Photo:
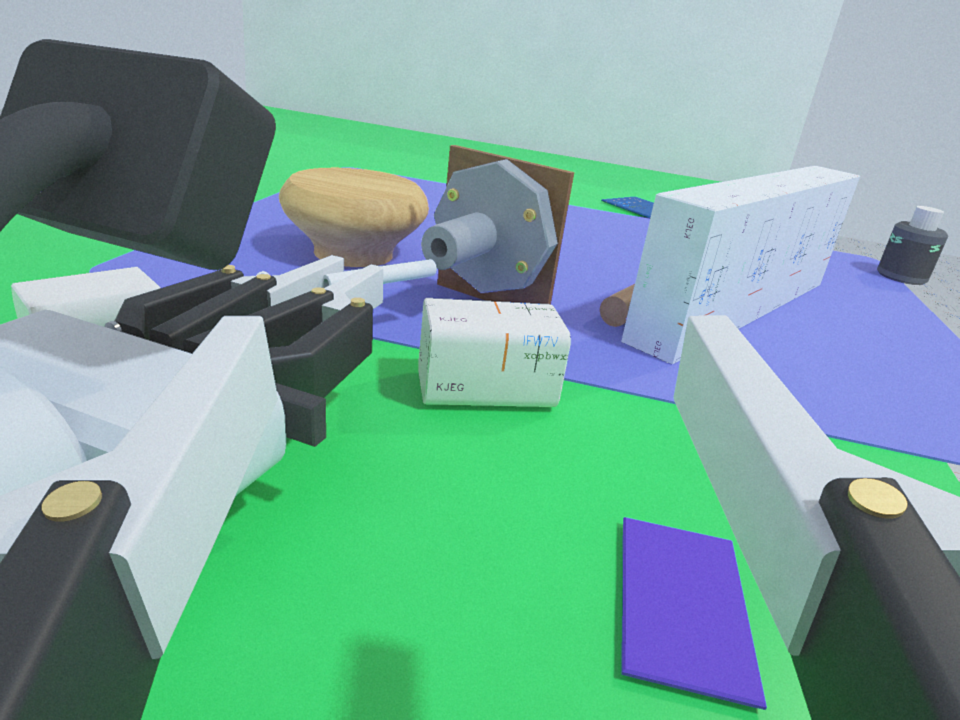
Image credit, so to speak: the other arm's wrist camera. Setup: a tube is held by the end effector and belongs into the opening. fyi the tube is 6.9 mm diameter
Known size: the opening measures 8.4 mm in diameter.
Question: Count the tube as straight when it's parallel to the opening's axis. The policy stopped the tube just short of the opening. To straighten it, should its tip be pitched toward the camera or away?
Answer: Its tip should be pitched away from the camera.
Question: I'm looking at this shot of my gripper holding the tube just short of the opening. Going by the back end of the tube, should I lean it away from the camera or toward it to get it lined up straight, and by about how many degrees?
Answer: Toward the camera, 16°
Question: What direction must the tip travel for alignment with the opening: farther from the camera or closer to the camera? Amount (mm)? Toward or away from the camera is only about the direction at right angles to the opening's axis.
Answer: 4.5 mm closer
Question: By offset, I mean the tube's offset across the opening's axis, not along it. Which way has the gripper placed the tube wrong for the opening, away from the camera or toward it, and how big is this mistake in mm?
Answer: Away from the camera, 4.5 mm.
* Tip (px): (431, 267)
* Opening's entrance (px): (438, 247)
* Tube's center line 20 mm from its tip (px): (391, 273)
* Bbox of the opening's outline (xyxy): [430, 238, 447, 257]
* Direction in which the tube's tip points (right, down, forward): [0.75, -0.21, 0.62]
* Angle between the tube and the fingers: 27°
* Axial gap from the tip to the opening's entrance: 4.0 mm
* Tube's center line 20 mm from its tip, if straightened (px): (402, 279)
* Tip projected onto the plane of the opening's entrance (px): (436, 265)
